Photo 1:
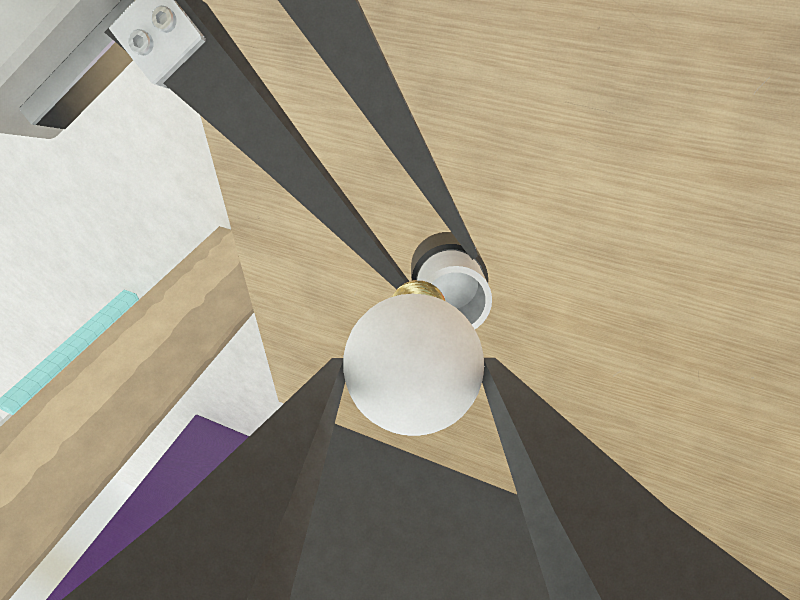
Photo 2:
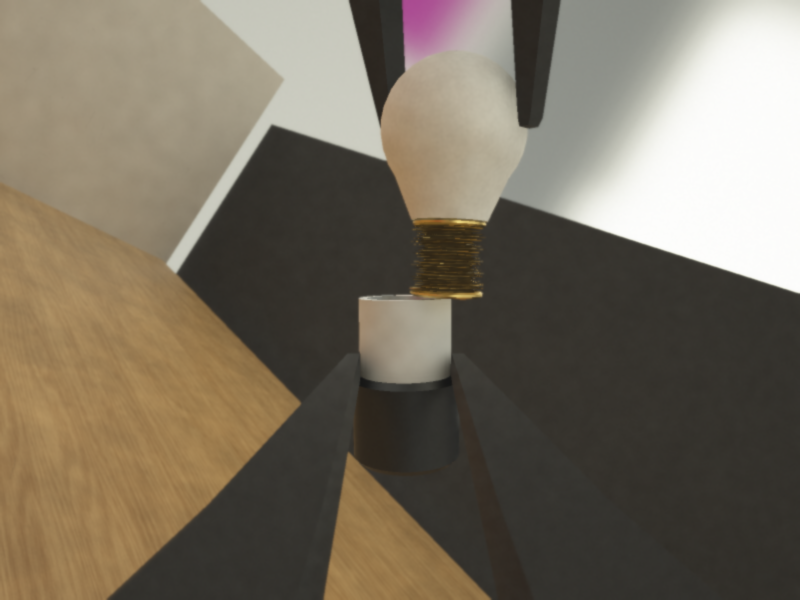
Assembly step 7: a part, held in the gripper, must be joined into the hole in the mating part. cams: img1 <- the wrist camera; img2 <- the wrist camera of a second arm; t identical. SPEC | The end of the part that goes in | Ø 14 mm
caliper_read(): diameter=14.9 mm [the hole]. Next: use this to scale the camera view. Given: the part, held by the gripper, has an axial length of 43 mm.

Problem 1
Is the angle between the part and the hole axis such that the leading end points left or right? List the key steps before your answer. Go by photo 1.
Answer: Leading end at [418, 305]
30 mm back along its center line: [413, 362]
If it were straight, that would be at [421, 361]
The difference has a component of 8.3 px left
At about 5.26 px/mm, that's 8.3 / 5.26 = 1.6 mm
Its tail end leans asin(1.6 / 30) = 3° that way, so its leading end points right
=> right
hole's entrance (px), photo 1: [455, 301]
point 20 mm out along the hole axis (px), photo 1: [463, 334]
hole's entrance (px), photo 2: [404, 297]
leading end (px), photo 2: [445, 296]
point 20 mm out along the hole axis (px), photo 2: [403, 194]
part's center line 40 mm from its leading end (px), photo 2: [455, 75]
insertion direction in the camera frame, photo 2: [0.01, 1.00, 0.07]
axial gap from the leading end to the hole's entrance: 0.5 mm
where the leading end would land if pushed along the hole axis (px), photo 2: [445, 298]
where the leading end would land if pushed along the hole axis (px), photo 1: [418, 305]
